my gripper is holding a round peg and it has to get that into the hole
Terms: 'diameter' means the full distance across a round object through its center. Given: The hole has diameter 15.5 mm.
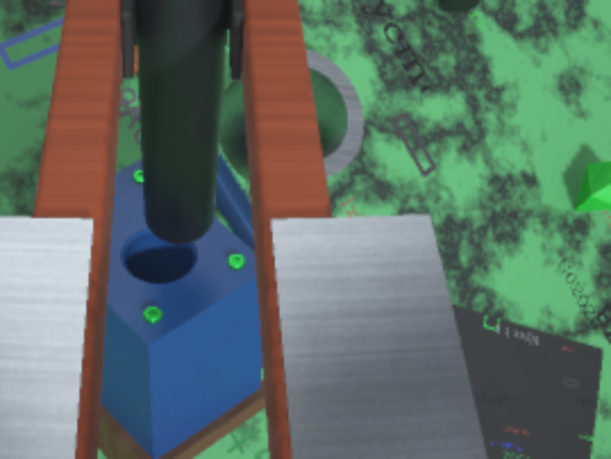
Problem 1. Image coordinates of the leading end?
[179, 213]
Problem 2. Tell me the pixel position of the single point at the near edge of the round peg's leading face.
[180, 244]
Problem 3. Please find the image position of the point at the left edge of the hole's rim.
[124, 254]
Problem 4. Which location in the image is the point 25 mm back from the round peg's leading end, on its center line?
[180, 152]
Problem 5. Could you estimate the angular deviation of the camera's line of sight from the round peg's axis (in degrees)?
28
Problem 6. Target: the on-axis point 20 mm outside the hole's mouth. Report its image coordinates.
[157, 192]
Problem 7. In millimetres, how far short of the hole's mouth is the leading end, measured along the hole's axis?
13.4 mm
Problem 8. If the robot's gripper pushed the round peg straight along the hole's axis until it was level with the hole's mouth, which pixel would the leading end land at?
[179, 253]
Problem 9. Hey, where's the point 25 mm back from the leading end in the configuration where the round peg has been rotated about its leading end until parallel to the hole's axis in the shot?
[179, 127]
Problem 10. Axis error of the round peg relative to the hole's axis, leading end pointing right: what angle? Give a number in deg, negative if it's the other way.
0
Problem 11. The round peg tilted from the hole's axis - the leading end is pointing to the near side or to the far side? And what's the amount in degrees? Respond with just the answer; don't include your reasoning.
15 degrees to the far side
